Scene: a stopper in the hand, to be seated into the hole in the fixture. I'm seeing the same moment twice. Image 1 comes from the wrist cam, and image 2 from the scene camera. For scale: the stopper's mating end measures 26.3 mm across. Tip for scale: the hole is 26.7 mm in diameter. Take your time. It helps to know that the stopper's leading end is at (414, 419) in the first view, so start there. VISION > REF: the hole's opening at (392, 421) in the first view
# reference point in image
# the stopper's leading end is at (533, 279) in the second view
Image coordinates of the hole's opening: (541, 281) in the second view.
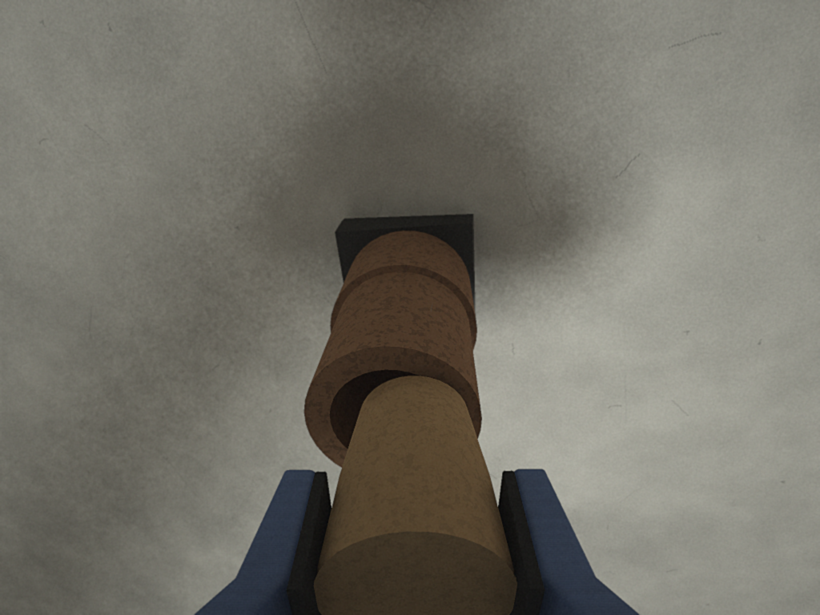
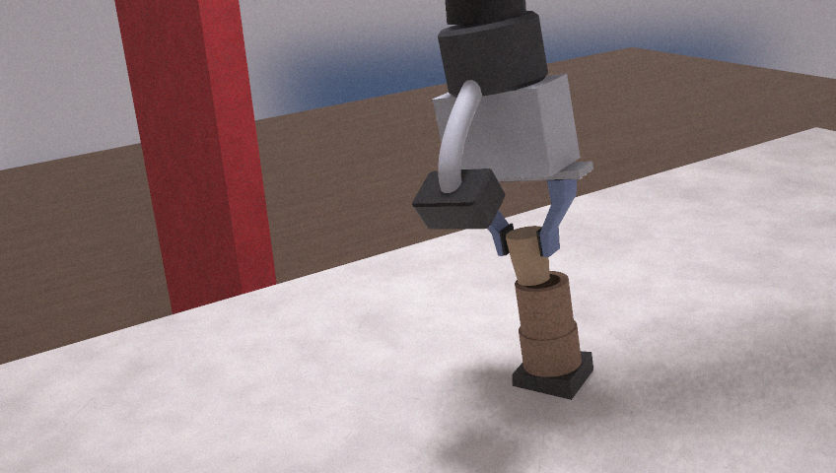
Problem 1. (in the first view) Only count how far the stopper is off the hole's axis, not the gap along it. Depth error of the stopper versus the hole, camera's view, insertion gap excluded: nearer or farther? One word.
nearer
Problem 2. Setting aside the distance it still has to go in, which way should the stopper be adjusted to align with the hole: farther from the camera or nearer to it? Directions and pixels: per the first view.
Farther
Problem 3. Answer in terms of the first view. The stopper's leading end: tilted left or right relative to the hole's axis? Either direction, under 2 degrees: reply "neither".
left
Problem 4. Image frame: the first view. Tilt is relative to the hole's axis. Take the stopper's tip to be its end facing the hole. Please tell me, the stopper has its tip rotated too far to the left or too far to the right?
Too far to the left.
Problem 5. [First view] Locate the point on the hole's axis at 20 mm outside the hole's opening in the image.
(382, 501)
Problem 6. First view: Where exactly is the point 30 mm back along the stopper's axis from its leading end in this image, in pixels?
(415, 561)
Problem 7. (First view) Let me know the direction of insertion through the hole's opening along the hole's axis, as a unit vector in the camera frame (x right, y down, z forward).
[0.05, -0.47, 0.88]
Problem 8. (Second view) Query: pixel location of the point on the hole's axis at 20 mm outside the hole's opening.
(537, 254)
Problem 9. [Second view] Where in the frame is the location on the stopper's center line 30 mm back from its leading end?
(526, 239)
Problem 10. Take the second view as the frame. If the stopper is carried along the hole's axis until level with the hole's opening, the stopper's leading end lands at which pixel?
(534, 281)
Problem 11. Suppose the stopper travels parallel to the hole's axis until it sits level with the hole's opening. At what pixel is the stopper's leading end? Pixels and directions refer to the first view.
(414, 414)
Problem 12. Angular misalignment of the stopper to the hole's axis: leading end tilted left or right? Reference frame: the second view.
right
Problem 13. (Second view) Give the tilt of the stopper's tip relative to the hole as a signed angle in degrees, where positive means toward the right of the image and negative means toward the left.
+2°
